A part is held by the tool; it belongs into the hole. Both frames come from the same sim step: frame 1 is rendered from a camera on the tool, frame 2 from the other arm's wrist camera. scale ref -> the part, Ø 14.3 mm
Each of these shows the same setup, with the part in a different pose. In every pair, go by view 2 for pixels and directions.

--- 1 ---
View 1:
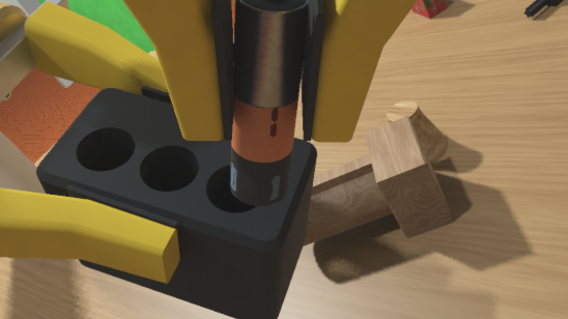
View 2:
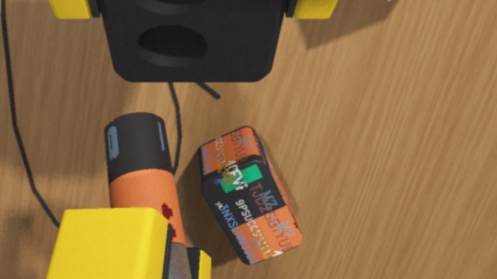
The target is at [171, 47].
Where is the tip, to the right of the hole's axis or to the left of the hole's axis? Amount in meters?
Left, 0.0077 m
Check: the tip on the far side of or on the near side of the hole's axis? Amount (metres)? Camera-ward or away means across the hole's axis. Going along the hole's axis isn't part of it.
Far side, 0.0105 m
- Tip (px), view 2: [134, 127]
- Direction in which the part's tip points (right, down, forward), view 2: [-0.19, -0.75, 0.63]

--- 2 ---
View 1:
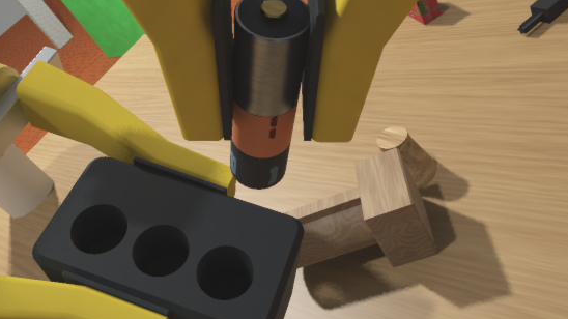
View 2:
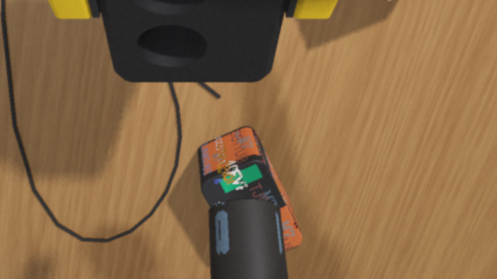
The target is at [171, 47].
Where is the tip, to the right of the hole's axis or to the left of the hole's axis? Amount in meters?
Right, 0.0152 m
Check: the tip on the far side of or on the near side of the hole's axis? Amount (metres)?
Far side, 0.0044 m
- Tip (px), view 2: [244, 208]
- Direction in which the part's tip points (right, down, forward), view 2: [-0.01, -0.80, 0.60]

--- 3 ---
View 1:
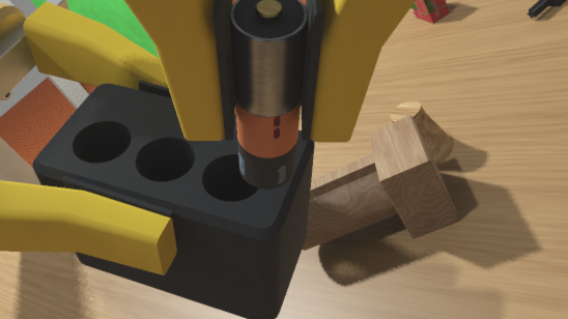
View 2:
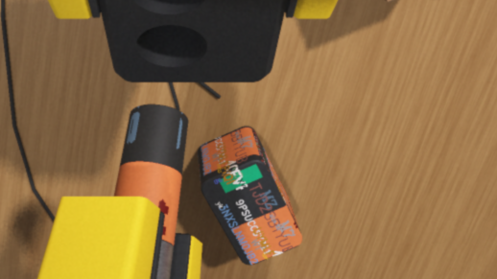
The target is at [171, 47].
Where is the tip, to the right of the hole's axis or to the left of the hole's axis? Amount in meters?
Left, 0.0023 m
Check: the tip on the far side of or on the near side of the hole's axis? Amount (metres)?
Far side, 0.0117 m
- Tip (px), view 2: [159, 116]
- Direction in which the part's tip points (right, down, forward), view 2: [0.10, -0.80, 0.59]

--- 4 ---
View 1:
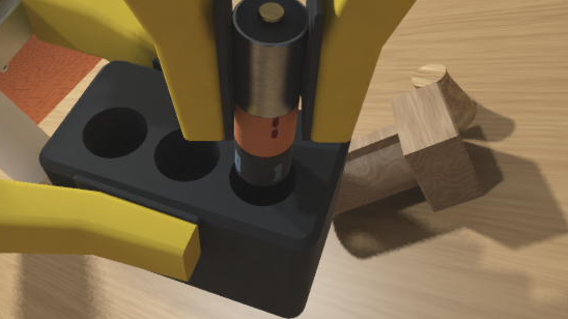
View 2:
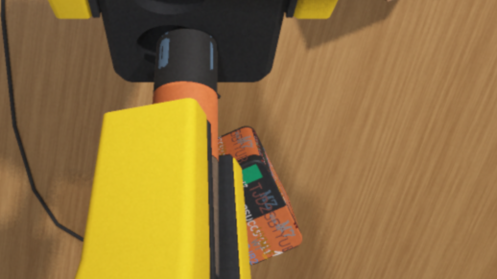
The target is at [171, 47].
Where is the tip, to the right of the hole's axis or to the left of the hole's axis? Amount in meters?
Right, 0.0036 m
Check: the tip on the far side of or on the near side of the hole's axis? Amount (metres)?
Near side, 0.0015 m
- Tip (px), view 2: [186, 45]
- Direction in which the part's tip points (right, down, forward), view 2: [0.02, -0.80, 0.60]
